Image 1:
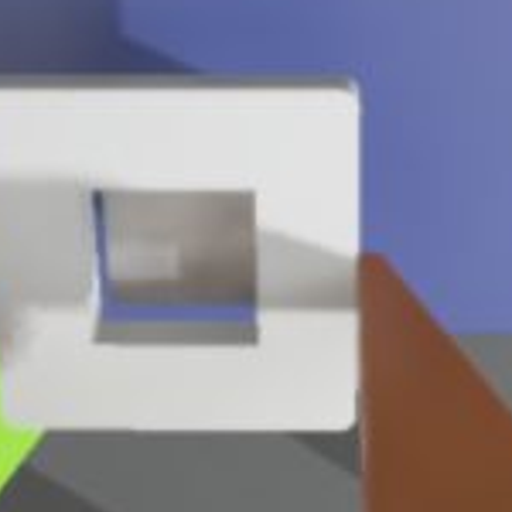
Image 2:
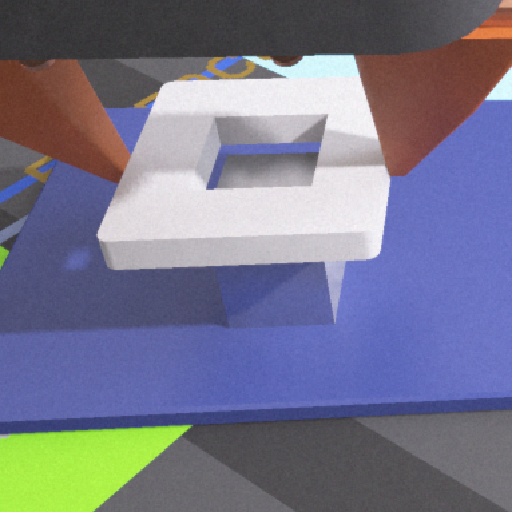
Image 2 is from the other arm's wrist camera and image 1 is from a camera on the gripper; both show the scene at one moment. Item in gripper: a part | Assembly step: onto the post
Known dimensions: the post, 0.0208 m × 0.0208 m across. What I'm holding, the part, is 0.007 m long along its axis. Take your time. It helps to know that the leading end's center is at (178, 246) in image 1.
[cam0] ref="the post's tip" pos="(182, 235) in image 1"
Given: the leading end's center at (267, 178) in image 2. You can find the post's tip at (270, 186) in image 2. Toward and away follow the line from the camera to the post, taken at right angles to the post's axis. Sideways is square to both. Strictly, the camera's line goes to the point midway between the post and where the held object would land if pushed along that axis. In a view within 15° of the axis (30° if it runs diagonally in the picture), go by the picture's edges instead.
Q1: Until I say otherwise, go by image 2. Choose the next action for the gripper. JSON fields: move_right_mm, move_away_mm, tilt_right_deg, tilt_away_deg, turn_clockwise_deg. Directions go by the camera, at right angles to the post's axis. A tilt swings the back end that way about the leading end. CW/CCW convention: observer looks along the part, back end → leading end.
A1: {"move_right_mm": 0.4, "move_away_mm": 0.4, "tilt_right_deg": 0, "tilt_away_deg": 0, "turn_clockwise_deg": 0}
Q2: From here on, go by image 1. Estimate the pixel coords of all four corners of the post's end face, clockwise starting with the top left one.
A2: (100, 163), (257, 164), (260, 304), (110, 304)
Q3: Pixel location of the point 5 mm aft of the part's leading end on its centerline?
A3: (173, 262)
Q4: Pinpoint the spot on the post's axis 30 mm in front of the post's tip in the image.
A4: (150, 343)
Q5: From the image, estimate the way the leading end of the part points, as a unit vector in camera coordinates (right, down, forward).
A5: [0.01, -0.35, 0.94]
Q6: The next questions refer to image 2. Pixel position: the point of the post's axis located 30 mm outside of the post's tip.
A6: (246, 61)
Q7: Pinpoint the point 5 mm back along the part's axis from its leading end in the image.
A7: (263, 159)
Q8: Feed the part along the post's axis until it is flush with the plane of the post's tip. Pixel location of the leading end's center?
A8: (269, 188)
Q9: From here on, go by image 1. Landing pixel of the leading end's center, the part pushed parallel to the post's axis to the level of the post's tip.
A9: (180, 239)
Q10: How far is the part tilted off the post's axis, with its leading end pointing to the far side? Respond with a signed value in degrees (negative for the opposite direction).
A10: 0
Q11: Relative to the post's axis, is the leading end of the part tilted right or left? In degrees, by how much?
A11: 0 degrees
